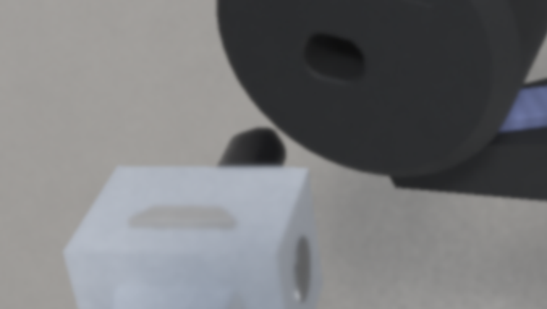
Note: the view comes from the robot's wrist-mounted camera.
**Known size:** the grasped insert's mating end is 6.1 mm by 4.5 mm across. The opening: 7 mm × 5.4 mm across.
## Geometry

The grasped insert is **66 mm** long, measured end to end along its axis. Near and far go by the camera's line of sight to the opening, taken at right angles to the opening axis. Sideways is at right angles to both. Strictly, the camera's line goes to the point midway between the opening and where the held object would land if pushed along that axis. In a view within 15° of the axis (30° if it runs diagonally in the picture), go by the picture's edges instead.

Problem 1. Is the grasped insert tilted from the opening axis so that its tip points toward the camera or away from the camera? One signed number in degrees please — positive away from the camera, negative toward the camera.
9.1
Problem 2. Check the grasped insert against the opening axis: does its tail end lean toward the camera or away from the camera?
Toward
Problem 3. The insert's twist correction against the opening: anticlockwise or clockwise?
The twist correction is clockwise.
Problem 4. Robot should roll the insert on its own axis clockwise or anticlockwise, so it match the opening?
clockwise
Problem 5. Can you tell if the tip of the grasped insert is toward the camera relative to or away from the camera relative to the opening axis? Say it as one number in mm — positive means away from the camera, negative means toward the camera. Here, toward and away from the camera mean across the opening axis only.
7
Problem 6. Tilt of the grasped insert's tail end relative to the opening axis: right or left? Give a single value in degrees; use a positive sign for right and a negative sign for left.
7.2
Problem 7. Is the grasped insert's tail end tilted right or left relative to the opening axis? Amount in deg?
Right, 7.2°
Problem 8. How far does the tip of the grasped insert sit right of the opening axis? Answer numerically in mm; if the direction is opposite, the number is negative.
-1
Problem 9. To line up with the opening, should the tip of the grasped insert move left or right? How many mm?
Right, 1 mm
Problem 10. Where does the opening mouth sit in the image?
(332, 58)
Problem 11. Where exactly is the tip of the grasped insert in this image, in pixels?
(264, 136)
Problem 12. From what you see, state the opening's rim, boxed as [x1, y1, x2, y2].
[302, 35, 362, 82]
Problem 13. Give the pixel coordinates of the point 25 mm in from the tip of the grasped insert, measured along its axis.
(201, 274)
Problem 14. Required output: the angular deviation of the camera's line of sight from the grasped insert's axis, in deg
33.0°
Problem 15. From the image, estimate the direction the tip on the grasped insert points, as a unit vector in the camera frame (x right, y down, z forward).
[0.05, -0.53, 0.85]
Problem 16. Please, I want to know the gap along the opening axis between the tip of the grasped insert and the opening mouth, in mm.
9 mm
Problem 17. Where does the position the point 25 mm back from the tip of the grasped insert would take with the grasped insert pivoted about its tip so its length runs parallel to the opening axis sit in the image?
(151, 281)
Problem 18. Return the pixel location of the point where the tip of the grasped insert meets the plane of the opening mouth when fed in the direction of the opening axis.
(296, 94)
